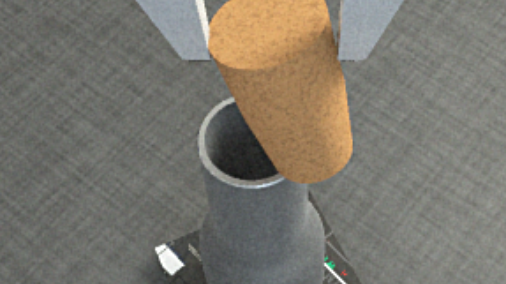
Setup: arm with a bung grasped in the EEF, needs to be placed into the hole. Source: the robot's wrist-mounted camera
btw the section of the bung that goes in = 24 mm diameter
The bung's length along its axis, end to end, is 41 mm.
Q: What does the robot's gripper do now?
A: Swing the bung's rear end 14° right and 9° toward the camera, pivoting on its tip. Shift the bung 15 mm left and 10 mm away from the camera. Then guide it straight in.
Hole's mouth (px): (252, 138)
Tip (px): (312, 150)
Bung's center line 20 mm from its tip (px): (292, 94)
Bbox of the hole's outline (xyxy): [204, 98, 300, 180]
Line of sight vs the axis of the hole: 32°
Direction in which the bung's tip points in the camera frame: [0.24, 0.60, 0.76]
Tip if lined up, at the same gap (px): (250, 116)
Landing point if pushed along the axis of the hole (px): (312, 171)
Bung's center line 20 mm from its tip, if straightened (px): (314, 103)
